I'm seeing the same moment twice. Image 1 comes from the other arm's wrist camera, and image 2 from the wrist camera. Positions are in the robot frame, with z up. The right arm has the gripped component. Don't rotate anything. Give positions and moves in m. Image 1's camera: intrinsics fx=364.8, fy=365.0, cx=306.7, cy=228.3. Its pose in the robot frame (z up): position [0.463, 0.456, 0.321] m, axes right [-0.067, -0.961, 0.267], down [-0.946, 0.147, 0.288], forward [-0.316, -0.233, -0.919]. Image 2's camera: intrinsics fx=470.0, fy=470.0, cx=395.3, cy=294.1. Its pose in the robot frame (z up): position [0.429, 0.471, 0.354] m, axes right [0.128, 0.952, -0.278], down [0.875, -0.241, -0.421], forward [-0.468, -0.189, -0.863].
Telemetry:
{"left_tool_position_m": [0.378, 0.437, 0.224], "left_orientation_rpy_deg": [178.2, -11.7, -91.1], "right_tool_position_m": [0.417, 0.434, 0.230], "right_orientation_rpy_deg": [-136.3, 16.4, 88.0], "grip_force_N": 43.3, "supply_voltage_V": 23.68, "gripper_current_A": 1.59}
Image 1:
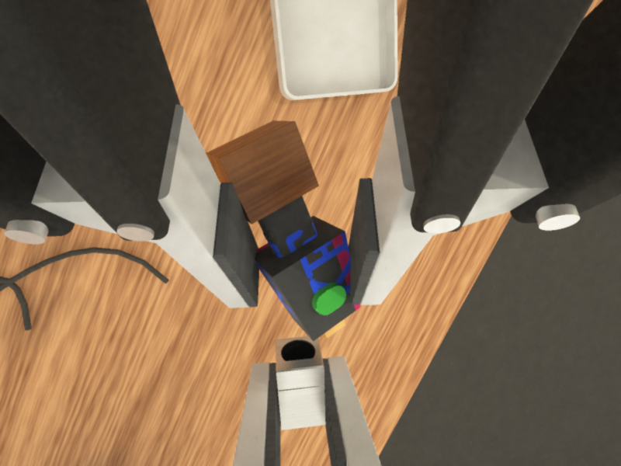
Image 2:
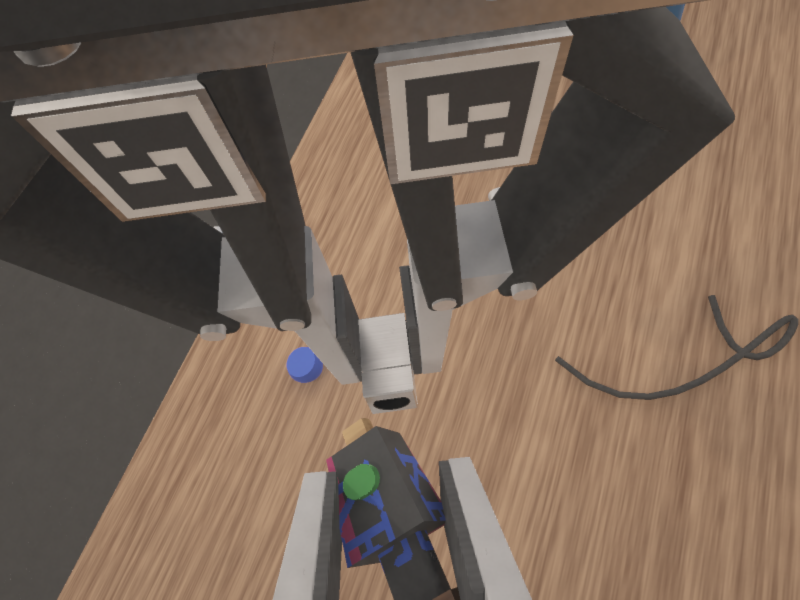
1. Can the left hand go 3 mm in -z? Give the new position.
[0.378, 0.437, 0.221]

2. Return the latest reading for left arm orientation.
[178.2, -11.7, -91.1]
